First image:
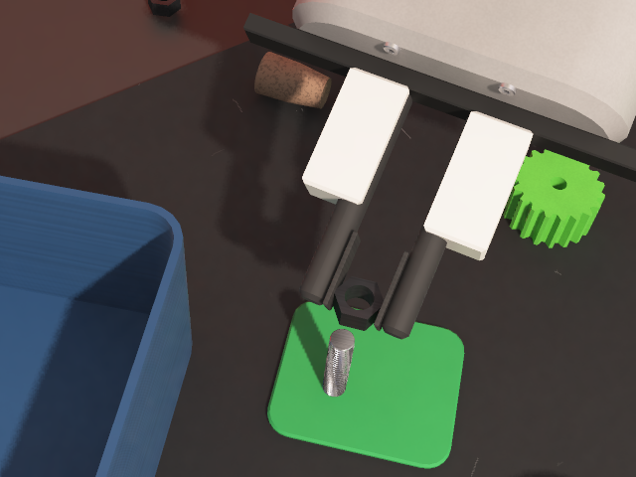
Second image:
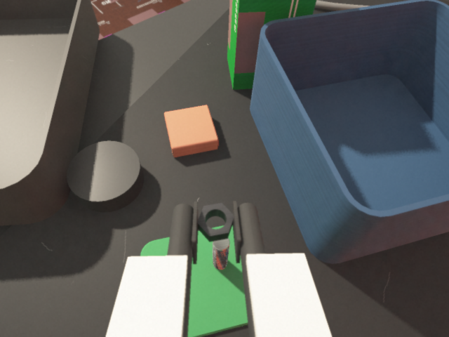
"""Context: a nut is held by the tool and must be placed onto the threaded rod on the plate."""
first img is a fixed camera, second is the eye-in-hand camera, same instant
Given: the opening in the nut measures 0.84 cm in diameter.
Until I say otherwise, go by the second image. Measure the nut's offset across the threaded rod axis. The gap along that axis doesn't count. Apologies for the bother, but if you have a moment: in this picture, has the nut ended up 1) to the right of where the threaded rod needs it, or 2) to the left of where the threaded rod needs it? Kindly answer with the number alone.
2

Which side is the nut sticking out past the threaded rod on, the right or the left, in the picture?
left
